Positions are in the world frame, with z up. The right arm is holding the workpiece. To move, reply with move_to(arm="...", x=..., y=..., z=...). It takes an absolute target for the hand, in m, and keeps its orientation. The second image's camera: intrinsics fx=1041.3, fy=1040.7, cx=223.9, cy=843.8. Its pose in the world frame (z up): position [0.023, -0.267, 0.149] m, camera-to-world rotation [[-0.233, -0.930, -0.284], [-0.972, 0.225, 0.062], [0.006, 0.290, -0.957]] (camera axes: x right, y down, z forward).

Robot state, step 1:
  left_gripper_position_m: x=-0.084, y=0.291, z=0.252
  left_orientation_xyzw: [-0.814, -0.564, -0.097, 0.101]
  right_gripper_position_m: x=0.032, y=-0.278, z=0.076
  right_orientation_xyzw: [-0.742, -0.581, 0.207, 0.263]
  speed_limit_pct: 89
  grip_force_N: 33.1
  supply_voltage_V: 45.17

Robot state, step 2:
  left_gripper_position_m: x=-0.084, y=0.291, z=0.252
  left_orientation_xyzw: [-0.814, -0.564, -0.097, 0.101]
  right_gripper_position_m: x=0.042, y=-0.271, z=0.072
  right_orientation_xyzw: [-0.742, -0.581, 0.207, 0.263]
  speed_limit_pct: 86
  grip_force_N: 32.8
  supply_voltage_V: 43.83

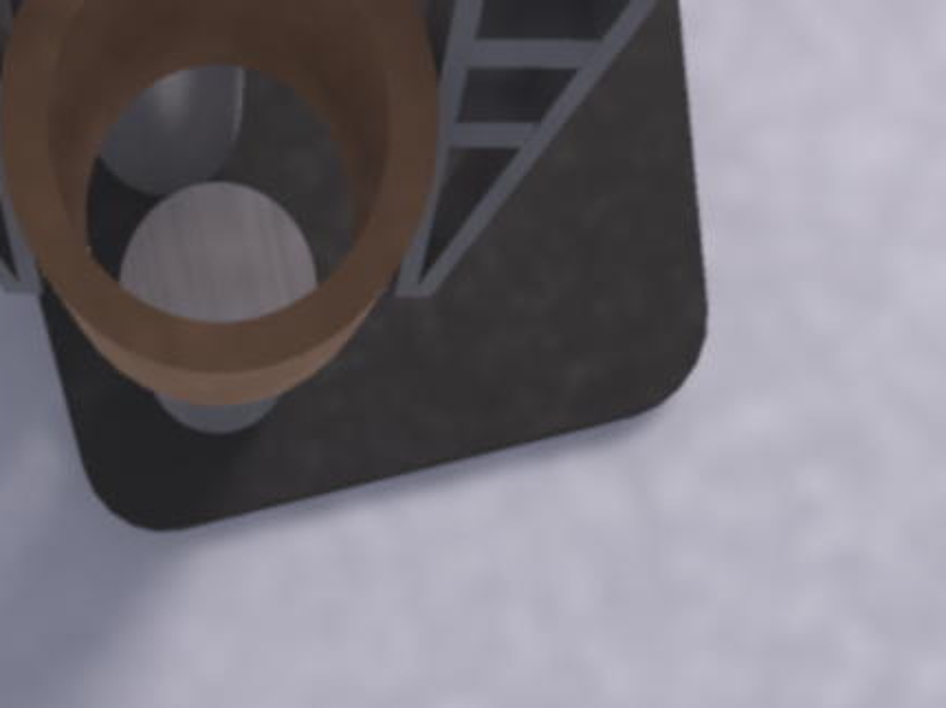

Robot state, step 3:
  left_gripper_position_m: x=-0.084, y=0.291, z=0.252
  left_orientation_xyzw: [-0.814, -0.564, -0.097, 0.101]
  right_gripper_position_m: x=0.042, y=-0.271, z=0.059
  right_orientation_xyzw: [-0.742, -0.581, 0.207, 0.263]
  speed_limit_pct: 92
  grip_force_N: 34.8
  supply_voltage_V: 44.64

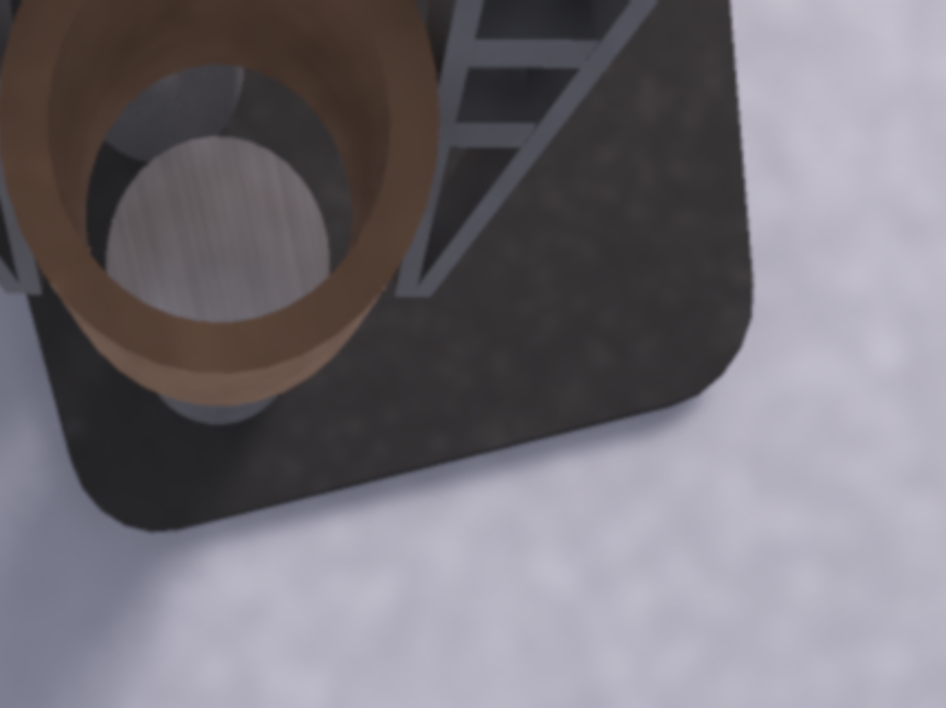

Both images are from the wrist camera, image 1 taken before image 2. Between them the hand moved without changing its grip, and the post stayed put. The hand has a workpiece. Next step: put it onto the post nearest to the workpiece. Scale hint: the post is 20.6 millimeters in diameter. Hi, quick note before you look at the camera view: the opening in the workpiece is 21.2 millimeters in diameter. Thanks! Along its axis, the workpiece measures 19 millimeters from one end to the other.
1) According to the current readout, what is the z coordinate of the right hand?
0.059
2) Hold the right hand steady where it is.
move_to(arm="right", x=0.042, y=-0.271, z=0.059)
